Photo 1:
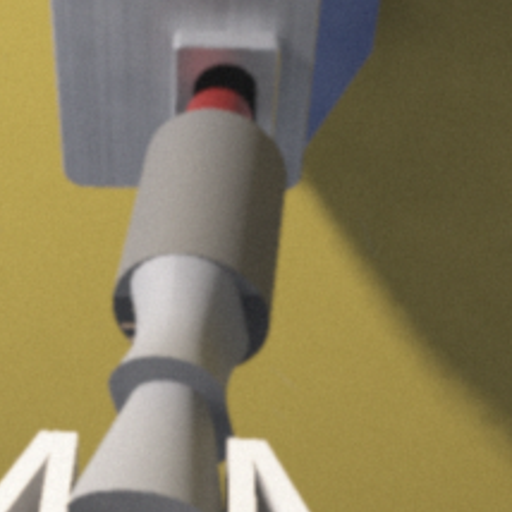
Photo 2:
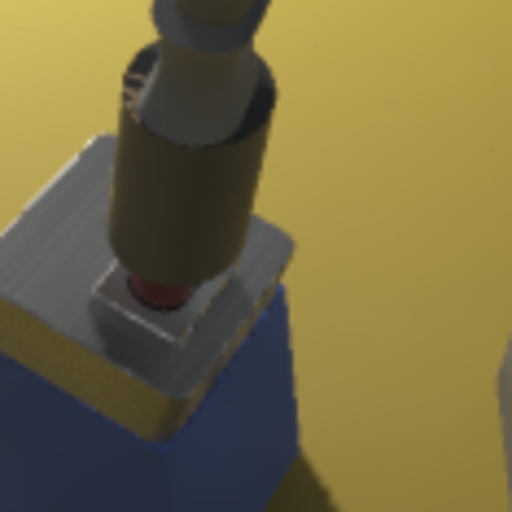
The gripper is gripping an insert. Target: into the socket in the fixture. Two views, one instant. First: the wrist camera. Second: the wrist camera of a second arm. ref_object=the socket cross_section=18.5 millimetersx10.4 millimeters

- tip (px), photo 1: (223,132)
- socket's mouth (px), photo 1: (224,113)
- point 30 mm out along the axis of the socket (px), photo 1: (224,231)
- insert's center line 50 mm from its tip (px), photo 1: (180,377)
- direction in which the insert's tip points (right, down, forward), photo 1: [0.13, -0.75, 0.65]
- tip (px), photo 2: (170,266)
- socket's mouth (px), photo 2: (170,272)
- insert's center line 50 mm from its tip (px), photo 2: (209,30)
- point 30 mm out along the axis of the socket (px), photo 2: (221,141)
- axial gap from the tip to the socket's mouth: 2.9 mm
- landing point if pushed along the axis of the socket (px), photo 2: (165,278)
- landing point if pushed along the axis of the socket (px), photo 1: (223,122)
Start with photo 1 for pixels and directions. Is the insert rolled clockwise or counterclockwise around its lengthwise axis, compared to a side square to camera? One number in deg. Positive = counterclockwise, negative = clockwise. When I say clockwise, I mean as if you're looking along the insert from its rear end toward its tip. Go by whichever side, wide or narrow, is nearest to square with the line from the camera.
17
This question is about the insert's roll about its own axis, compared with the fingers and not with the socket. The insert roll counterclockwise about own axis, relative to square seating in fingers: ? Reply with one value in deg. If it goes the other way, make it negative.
12
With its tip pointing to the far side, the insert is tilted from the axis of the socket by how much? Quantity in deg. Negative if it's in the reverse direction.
-5
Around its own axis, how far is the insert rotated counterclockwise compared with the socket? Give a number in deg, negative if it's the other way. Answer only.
11
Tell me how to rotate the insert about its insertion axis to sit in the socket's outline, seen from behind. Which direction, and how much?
Clockwise, 11 degrees
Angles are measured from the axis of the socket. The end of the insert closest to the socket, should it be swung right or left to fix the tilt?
It should be swung left.
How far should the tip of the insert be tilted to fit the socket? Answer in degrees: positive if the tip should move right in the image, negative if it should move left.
-7°
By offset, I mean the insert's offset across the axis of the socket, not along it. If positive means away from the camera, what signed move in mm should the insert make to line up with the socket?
-1.7 mm
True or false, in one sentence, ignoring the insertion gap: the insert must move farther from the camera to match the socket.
False, it must not move farther from the camera.
